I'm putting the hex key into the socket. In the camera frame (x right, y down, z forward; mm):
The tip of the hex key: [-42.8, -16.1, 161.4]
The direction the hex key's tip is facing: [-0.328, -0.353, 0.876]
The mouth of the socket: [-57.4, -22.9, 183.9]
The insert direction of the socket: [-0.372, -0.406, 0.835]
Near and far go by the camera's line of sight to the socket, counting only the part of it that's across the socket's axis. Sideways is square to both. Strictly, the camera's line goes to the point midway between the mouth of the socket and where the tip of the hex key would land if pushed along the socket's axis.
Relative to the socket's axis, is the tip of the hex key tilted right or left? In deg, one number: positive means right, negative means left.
2
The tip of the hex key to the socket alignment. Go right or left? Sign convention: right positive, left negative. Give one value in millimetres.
-5.7
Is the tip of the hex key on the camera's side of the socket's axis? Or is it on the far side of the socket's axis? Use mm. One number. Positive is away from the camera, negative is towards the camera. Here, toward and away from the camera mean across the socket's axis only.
-2.5
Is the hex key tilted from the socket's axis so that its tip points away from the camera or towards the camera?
away
